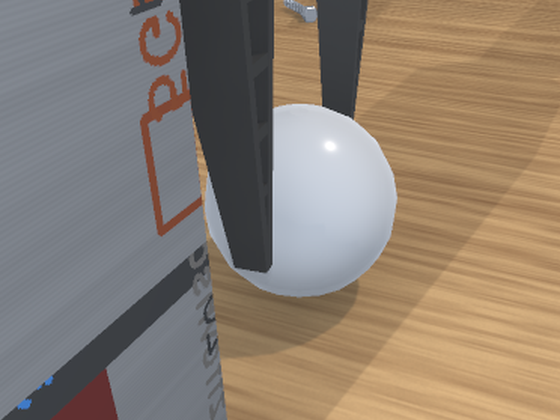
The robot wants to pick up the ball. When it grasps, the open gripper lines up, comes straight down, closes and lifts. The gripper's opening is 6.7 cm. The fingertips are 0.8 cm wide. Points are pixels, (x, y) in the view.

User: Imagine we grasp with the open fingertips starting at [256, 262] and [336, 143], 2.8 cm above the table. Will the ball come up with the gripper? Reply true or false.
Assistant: true
